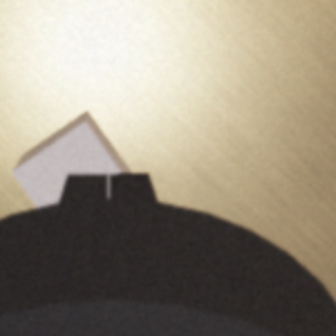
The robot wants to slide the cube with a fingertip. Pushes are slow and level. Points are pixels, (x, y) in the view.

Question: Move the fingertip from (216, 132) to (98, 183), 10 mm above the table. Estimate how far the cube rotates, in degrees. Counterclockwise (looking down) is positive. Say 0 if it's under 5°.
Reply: -73
